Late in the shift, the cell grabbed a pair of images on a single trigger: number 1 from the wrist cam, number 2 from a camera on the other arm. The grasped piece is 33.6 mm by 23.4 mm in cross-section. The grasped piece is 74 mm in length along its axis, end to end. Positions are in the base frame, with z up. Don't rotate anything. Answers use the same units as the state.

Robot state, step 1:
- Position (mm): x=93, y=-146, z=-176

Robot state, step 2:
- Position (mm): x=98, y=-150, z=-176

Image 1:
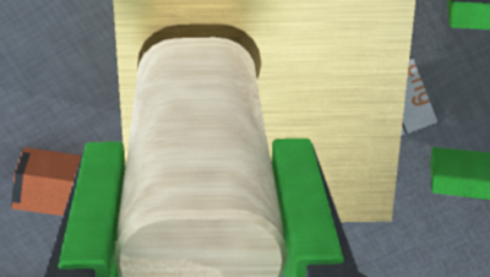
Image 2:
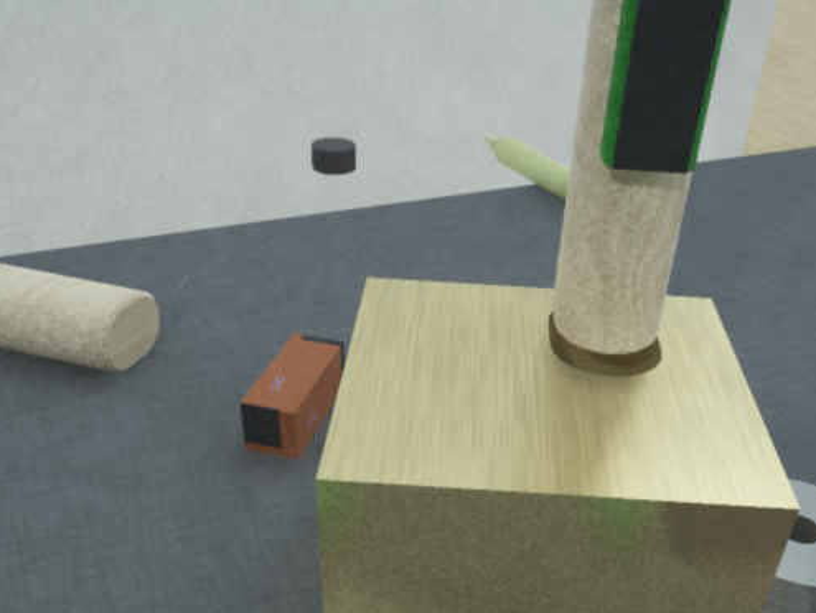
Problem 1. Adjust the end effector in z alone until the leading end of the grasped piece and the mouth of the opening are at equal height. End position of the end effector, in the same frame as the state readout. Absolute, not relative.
x=98, y=-150, z=-180
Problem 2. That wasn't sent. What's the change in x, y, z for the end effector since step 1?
x=5, y=-4, z=0
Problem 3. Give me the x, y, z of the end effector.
x=98, y=-150, z=-176
